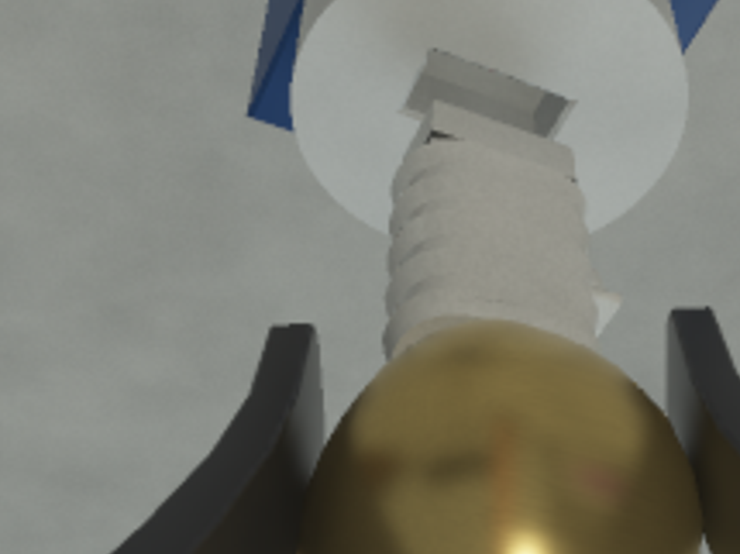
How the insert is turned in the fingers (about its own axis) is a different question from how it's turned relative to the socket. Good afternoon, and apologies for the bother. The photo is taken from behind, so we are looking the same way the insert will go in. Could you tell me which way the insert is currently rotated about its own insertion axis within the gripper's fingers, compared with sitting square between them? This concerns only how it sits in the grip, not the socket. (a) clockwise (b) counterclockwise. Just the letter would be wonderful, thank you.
a
